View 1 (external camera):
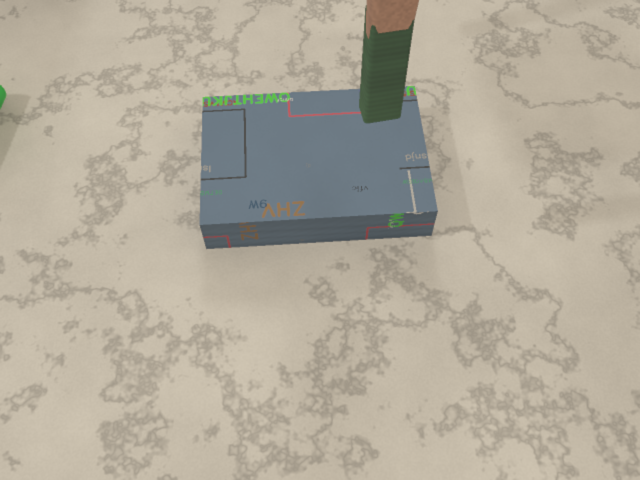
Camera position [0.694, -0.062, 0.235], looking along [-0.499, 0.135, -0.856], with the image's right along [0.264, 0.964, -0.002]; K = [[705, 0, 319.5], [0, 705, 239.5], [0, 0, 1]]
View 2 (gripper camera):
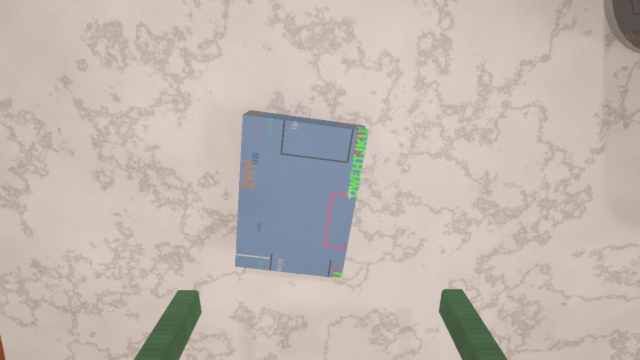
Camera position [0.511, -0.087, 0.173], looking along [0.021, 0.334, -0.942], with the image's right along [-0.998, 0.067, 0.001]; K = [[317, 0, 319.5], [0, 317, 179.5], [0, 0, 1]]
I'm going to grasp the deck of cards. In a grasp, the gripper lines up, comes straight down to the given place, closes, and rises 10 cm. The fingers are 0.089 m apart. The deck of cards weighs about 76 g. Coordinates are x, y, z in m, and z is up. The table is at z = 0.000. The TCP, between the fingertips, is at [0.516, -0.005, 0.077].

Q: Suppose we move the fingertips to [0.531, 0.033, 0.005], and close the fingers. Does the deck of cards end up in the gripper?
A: No.
